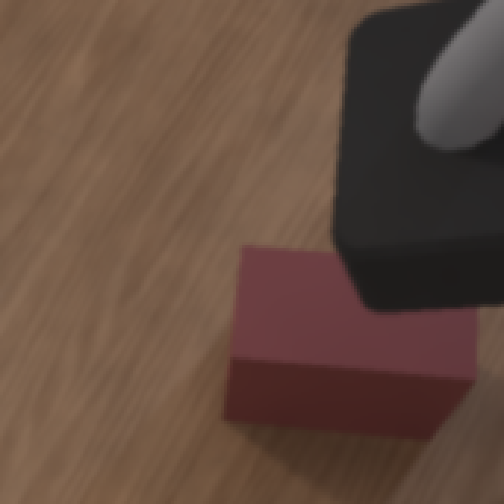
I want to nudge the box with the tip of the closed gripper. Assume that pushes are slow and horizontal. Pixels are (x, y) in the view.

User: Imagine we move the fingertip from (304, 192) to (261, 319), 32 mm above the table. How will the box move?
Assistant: It slides, and turns counterclockwise by about 30° (seen from above).
